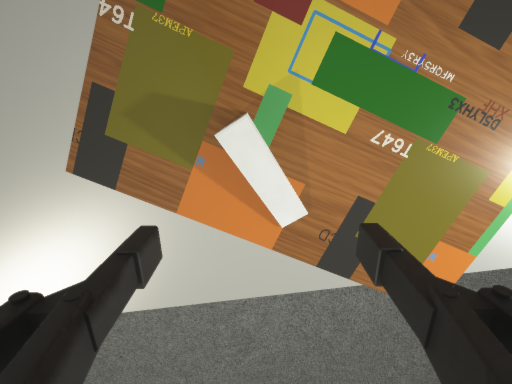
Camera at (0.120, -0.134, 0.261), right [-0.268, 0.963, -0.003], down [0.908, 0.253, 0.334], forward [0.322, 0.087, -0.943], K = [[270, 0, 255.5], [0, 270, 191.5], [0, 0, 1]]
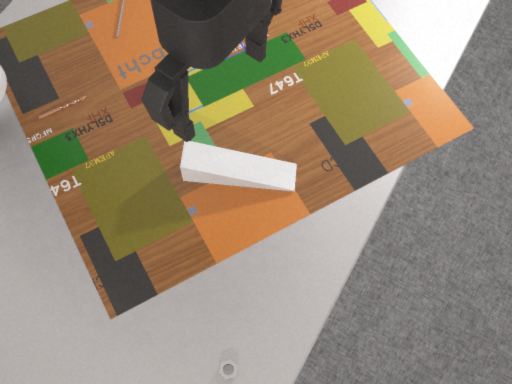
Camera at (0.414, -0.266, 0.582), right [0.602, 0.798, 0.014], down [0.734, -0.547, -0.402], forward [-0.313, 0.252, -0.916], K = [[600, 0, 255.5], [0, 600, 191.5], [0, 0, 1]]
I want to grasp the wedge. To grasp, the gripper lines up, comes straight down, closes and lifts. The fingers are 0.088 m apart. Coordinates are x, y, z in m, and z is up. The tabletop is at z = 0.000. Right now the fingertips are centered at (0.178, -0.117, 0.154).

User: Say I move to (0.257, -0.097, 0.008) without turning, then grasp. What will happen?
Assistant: The fingers miss it, and close on air.

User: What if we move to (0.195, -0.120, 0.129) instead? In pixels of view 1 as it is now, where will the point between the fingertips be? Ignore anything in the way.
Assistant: (245, 242)

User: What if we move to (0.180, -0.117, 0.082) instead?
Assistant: (256, 191)

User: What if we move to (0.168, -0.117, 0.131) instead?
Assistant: (263, 200)

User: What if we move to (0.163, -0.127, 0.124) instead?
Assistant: (248, 183)

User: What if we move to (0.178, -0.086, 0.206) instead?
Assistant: (367, 361)

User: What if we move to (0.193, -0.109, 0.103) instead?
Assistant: (263, 223)

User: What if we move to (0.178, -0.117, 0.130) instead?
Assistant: (258, 217)

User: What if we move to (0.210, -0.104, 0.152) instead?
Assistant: (266, 298)
